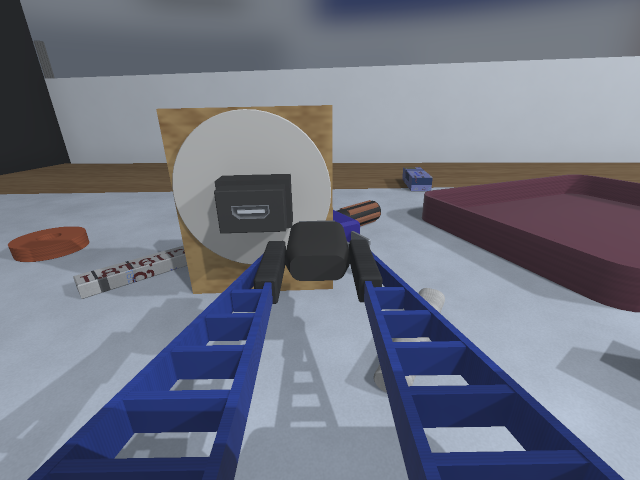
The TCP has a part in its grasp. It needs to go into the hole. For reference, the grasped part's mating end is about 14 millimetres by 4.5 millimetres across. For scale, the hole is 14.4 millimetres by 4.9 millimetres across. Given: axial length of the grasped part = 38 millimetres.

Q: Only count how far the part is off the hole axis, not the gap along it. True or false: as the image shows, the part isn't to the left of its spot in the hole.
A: True

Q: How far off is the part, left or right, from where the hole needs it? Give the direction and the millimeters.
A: 27.0 mm right

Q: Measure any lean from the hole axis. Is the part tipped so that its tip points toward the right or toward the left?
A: Its tip points toward the right.
